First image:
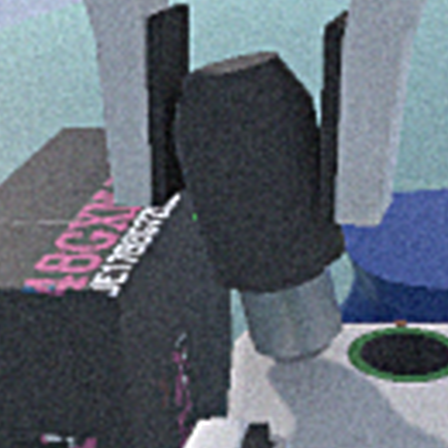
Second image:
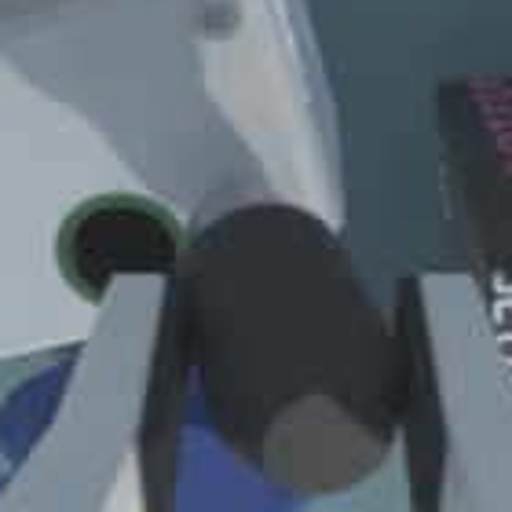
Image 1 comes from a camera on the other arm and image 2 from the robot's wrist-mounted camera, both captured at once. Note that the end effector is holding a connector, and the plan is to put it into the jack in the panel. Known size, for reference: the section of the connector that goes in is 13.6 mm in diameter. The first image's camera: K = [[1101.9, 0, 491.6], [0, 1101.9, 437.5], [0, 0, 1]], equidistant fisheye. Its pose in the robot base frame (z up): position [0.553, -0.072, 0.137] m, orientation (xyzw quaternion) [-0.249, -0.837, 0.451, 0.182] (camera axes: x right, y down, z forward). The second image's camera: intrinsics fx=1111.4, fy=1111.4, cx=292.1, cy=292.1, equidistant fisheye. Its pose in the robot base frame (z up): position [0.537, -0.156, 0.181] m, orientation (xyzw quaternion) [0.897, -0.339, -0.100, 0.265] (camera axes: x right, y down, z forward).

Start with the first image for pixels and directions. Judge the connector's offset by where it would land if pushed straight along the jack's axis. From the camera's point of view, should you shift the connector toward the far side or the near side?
The far side

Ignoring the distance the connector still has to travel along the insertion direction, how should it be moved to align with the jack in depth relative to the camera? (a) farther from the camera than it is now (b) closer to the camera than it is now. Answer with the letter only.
a

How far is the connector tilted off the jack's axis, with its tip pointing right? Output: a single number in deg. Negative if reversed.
+14

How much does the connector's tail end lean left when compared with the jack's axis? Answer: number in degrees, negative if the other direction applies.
+14

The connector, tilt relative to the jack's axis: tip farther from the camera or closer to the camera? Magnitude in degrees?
3° closer

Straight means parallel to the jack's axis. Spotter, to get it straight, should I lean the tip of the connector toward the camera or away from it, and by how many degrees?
Away from the camera, 3°

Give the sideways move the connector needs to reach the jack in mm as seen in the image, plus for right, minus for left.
+15.8 mm

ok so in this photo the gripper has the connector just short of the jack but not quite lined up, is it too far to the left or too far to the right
too far to the left
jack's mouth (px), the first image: (406, 353)
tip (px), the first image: (301, 347)
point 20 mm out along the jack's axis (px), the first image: (412, 230)
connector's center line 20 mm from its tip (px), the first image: (269, 222)
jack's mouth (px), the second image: (123, 254)
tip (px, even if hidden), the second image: (236, 221)
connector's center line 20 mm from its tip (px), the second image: (273, 308)
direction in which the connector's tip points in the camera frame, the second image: [-0.24, -0.53, 0.82]
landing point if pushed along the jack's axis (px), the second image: (237, 213)
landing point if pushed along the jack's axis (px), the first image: (301, 360)

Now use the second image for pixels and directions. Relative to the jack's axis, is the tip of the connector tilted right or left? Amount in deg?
14° left
